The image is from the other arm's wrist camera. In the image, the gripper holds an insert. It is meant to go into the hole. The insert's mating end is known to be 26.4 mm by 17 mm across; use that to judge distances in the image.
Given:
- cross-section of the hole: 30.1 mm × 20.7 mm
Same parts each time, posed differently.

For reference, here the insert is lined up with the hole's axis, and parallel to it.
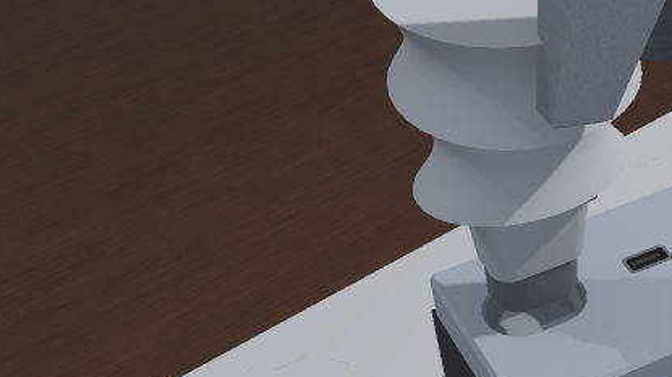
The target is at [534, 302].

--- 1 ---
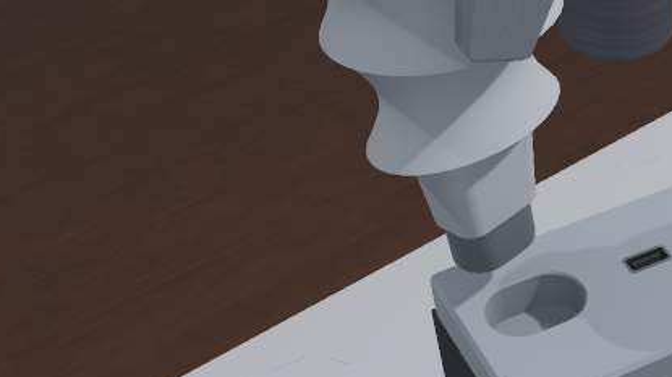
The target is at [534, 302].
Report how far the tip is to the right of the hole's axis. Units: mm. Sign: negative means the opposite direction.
-9.6
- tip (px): [495, 246]

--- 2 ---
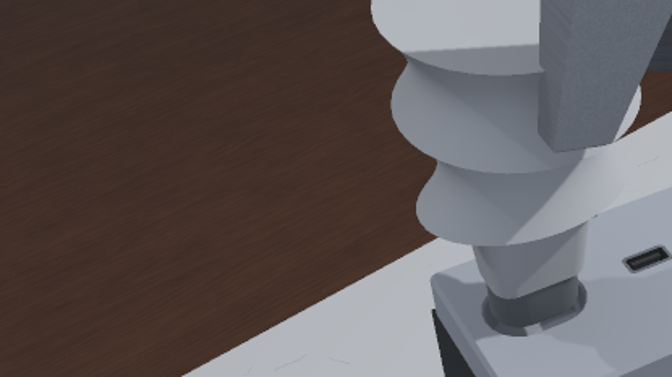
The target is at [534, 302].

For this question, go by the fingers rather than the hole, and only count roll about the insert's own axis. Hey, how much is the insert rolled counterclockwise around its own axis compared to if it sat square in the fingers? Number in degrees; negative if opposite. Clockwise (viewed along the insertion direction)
0

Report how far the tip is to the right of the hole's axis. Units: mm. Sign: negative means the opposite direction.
0.0
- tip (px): [534, 301]

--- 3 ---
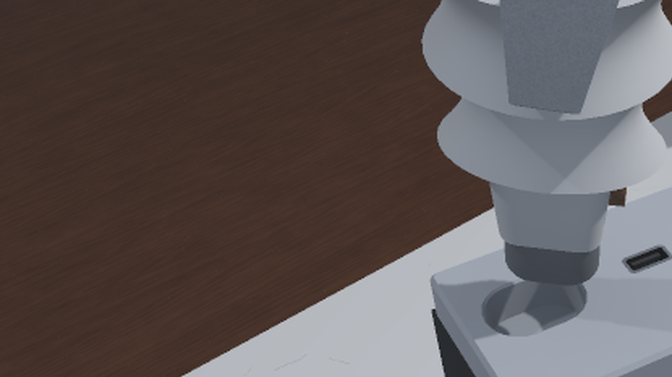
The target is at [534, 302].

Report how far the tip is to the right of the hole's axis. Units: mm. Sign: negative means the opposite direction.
5.8
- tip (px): [552, 263]

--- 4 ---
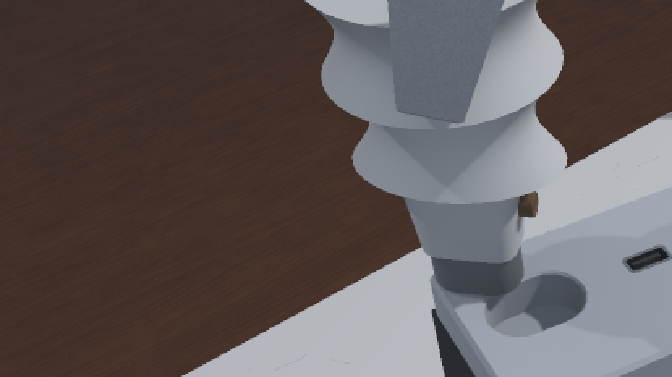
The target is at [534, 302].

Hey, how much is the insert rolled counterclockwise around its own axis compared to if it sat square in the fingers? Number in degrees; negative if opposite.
-12

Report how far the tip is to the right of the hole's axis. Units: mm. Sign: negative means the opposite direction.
-14.9
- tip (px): [479, 276]

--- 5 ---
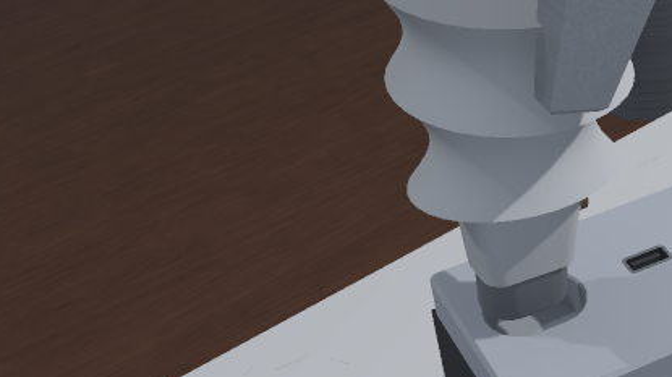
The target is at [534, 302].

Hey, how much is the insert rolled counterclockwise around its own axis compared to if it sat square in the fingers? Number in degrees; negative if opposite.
0

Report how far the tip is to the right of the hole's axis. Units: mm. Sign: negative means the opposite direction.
-3.0
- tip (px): [523, 296]

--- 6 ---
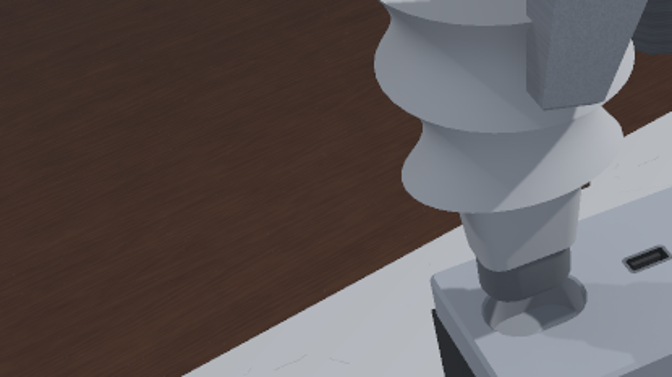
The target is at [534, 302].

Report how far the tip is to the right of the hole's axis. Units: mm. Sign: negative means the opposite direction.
-1.8
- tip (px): [525, 275]

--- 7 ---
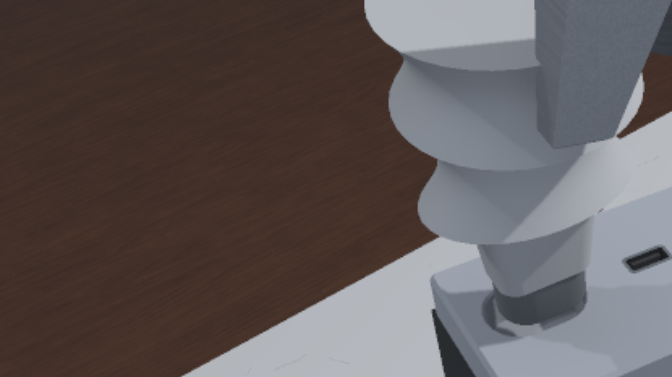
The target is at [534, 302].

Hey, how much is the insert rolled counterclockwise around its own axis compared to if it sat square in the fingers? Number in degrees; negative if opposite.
0

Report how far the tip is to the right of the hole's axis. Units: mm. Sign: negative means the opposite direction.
2.1
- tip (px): [541, 298]
